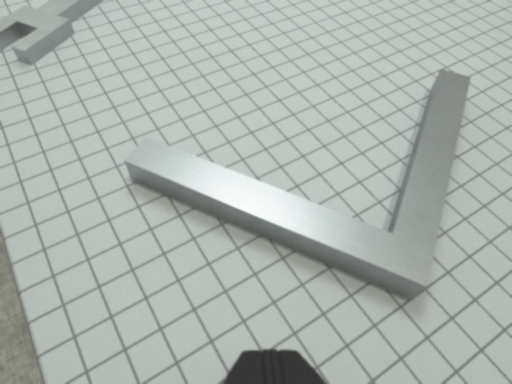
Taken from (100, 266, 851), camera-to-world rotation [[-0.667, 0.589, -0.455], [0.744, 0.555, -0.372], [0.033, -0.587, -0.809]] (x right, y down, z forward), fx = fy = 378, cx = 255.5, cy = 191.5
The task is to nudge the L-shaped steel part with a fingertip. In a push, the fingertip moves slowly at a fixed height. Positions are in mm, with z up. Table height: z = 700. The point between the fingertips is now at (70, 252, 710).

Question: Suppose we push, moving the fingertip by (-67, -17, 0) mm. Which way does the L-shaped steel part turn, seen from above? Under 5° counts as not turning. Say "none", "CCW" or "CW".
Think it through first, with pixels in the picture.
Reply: The push goes from (269, 355) to (337, 210).
In the picture, it goes mostly up.
The center of mass is at (351, 181).
The push's line passes through the center of mass.
Pushing up, through the center of mass, slides it with almost no turn.
Answer: none

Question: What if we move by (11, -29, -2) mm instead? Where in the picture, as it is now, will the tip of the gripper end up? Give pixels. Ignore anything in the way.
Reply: (190, 324)
